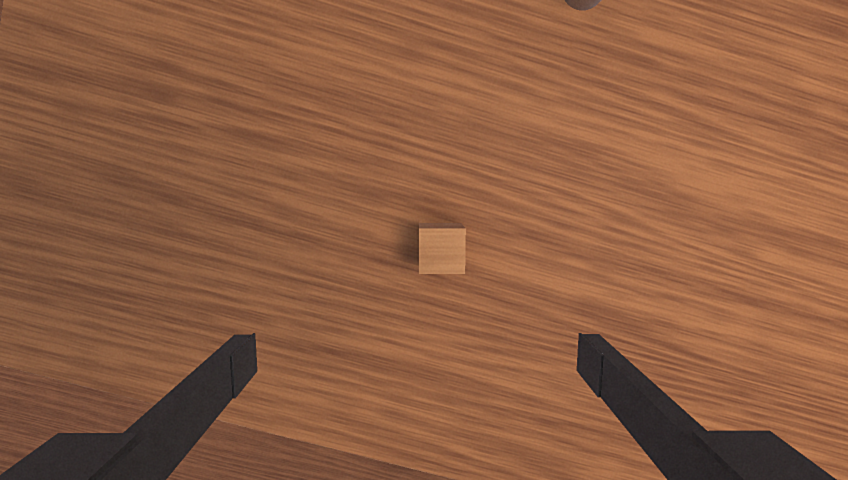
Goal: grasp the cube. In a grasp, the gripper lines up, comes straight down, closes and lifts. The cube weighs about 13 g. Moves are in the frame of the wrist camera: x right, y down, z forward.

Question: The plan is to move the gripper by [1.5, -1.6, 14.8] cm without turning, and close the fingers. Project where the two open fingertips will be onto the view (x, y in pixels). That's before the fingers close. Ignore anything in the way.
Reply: [363, 271] and [522, 271]

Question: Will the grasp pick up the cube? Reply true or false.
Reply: true

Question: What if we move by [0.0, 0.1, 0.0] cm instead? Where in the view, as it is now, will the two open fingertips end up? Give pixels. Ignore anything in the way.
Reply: [256, 356] and [577, 355]

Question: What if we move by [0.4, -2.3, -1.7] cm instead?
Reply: [247, 287] and [612, 287]

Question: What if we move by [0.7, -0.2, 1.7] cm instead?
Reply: [293, 335] and [579, 335]
